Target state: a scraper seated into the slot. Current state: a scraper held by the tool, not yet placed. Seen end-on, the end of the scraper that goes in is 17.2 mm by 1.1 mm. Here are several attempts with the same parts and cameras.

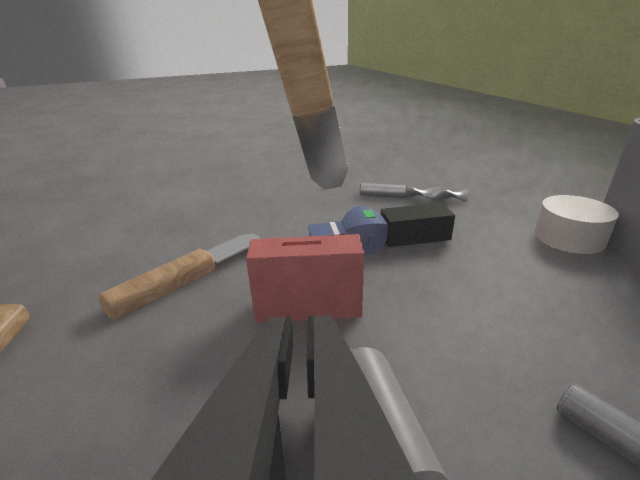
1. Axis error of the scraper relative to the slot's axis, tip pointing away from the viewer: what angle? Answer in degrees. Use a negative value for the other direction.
15
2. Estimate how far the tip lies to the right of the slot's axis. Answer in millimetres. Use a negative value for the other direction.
16
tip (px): (332, 187)
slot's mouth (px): (301, 243)

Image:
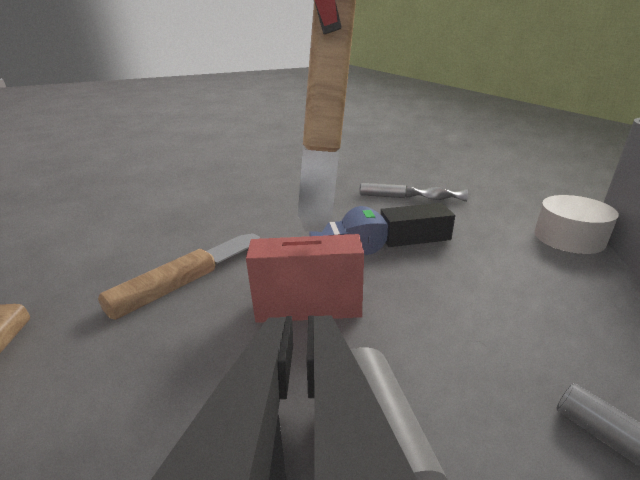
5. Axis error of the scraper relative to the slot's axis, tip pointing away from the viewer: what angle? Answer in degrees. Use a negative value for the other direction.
-13
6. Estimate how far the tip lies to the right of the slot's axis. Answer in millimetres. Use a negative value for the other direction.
6
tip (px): (313, 231)
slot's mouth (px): (301, 243)

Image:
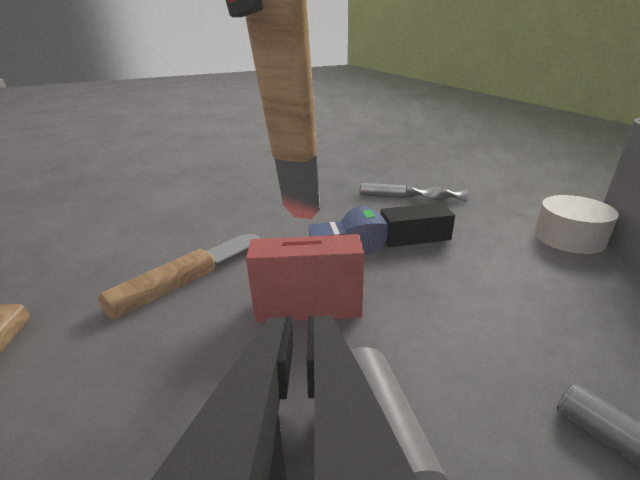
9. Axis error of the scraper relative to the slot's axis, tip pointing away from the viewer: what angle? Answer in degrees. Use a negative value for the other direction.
23
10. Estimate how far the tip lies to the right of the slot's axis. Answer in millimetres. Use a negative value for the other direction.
1
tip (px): (303, 217)
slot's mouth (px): (301, 243)

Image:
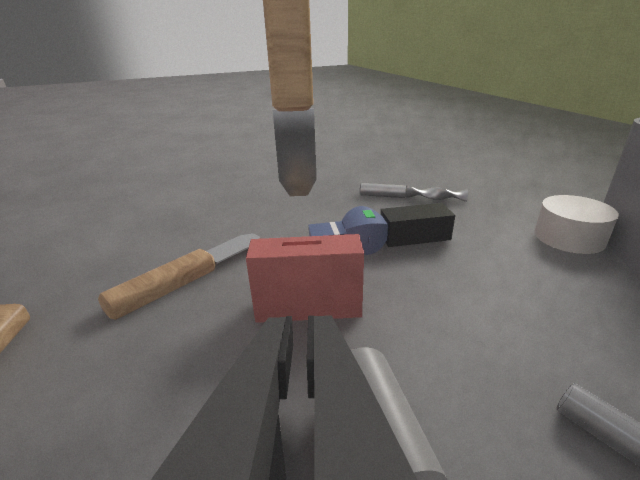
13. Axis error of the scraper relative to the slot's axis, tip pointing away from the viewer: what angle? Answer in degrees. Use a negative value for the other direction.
0
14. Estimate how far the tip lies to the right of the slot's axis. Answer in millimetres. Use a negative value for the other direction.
0
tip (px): (298, 195)
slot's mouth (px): (301, 243)

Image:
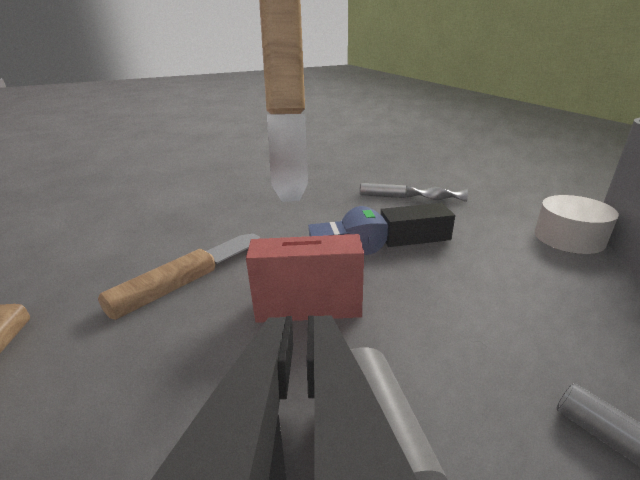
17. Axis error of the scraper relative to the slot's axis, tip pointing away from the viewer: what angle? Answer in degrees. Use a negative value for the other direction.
-16
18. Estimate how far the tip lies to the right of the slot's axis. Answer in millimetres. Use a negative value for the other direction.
-4
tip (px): (290, 201)
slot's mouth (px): (301, 243)

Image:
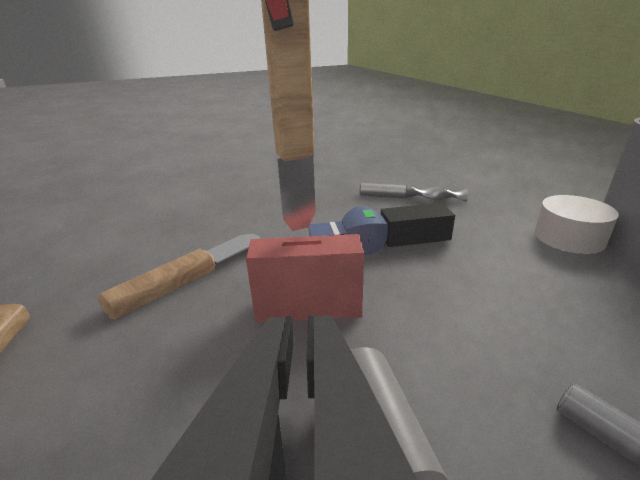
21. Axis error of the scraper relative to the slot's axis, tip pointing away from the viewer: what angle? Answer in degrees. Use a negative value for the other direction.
3
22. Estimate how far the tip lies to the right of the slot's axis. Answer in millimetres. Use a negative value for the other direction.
0
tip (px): (300, 229)
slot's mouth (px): (301, 243)

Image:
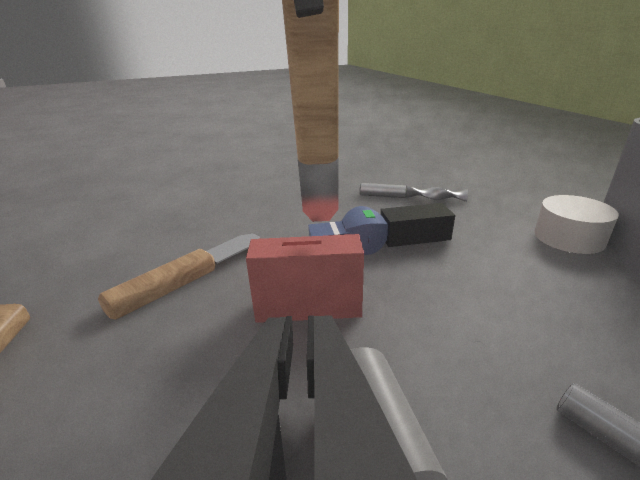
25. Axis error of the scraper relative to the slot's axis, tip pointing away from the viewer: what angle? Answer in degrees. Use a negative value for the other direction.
20
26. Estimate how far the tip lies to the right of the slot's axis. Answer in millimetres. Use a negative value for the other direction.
10
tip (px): (321, 220)
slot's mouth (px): (301, 243)
